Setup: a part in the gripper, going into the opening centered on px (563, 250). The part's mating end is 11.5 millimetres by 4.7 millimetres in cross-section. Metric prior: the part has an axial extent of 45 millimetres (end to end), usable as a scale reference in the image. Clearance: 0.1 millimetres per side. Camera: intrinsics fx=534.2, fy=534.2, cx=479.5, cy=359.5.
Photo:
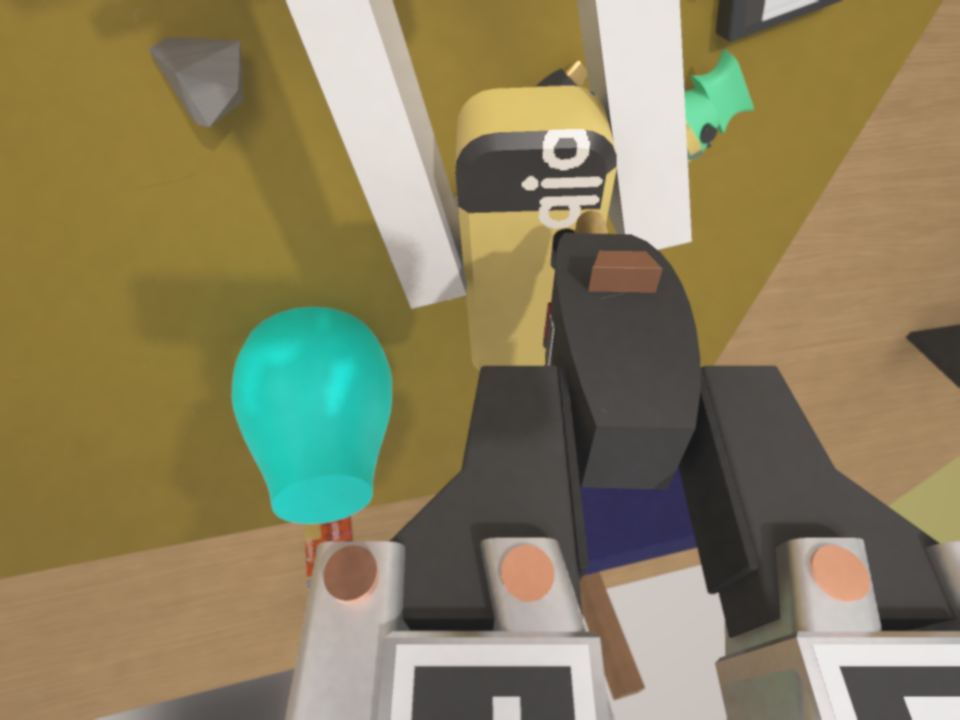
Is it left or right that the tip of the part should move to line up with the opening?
Left
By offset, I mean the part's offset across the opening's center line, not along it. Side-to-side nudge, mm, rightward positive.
-4 mm
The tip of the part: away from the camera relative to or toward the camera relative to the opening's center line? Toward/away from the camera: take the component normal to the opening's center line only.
Toward
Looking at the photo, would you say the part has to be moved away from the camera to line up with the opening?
Yes
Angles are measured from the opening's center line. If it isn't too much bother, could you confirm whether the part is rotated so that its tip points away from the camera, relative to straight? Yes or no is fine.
Yes
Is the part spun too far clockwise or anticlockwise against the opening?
clockwise
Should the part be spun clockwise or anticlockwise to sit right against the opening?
anticlockwise
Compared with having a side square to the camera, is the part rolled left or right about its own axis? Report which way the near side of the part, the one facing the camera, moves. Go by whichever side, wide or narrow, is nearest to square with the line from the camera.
Right
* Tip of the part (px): (586, 239)
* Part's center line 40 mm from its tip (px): (626, 424)
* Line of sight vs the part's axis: 32.9 deg
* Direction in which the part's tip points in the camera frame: [0.03, -0.70, 0.71]
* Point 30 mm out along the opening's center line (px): (579, 372)
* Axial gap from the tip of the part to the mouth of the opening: 1.2 cm
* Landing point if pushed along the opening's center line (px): (579, 194)
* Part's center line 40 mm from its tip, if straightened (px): (623, 456)
